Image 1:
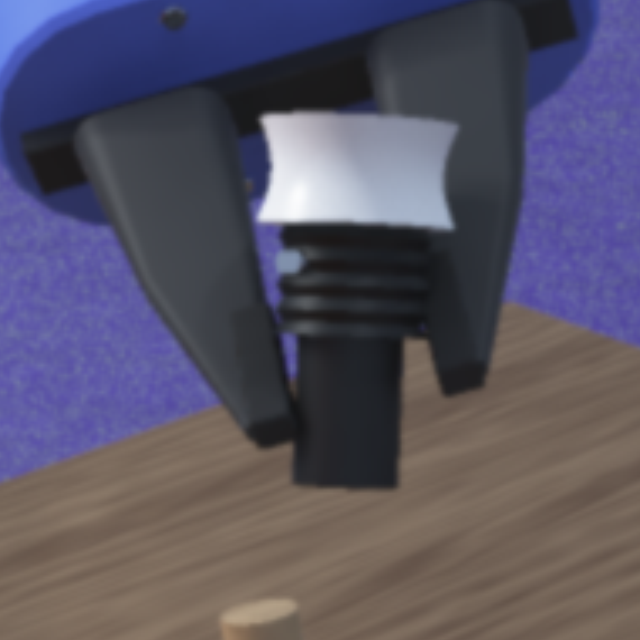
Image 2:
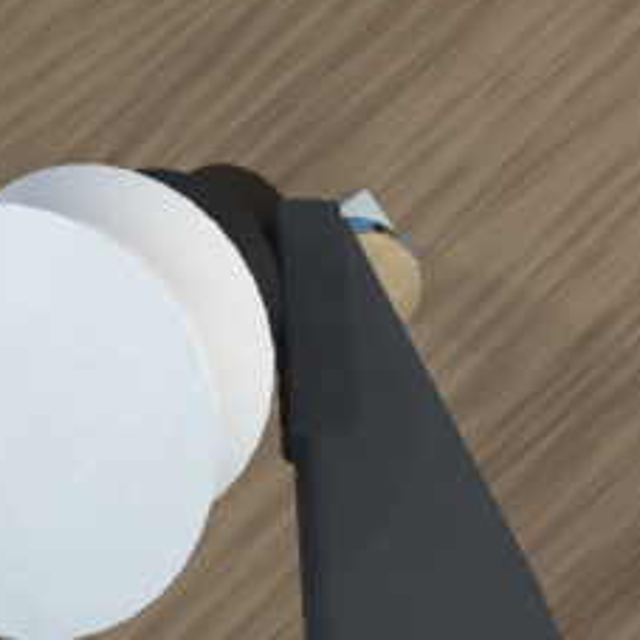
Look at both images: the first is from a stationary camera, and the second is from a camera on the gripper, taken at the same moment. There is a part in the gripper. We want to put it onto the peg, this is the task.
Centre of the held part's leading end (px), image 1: (345, 486)
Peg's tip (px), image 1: (258, 611)
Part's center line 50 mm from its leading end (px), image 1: (357, 182)
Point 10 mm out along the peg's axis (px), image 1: (249, 555)
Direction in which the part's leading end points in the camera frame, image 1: [-0.04, 1.00, 0.08]
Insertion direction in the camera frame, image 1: [0.14, 0.95, 0.28]
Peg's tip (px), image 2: (371, 283)
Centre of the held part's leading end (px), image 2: (225, 236)
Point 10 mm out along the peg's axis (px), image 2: (374, 287)
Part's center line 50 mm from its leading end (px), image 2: (60, 376)
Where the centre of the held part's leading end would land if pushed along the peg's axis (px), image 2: (239, 233)
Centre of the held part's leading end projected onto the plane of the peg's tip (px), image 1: (363, 607)
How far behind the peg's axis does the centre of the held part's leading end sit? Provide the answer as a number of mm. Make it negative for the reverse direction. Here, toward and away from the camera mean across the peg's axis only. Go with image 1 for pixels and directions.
-8
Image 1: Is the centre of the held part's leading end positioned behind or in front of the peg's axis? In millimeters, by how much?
In front, 8 mm
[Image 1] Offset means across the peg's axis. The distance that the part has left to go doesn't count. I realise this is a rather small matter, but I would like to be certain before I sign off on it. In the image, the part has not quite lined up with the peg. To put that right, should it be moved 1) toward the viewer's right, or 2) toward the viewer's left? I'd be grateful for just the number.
2
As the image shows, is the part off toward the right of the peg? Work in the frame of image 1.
Yes
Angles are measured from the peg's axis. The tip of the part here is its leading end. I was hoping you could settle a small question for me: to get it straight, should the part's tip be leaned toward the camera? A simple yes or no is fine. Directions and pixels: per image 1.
No
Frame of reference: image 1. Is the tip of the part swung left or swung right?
It's swung left.
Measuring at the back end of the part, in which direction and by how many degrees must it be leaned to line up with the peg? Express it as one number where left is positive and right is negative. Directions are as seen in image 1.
+11°
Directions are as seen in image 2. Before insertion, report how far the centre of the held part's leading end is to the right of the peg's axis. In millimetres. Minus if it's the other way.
-18
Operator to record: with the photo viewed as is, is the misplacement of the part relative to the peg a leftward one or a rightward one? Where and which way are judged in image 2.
Leftward
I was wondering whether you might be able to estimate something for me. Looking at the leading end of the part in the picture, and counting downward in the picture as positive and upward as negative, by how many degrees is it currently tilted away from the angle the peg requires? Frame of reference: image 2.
-12°
